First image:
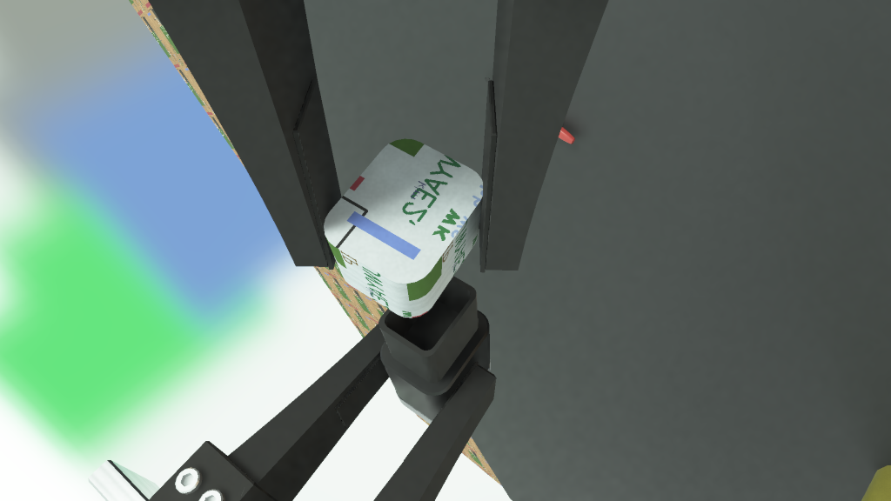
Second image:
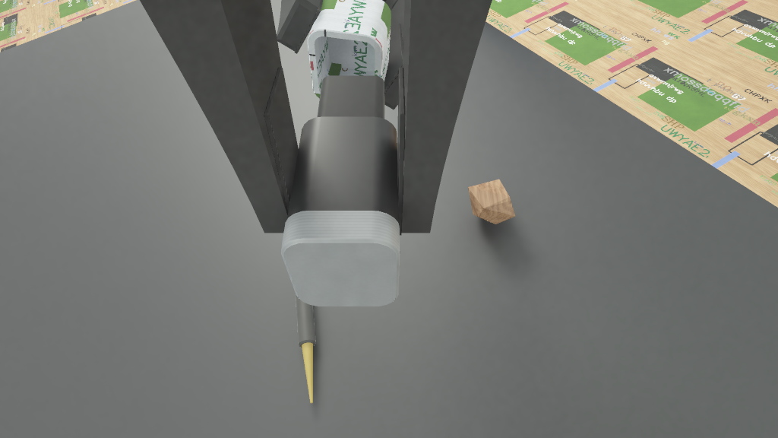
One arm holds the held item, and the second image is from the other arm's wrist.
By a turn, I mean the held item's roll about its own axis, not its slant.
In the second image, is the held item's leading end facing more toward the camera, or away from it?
toward
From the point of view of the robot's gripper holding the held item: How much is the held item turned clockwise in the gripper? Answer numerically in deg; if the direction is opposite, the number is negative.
+31.0
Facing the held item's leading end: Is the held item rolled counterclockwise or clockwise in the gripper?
counterclockwise
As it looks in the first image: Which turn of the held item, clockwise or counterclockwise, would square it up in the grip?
counterclockwise
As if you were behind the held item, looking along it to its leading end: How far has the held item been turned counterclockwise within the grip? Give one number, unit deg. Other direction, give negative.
-31.0
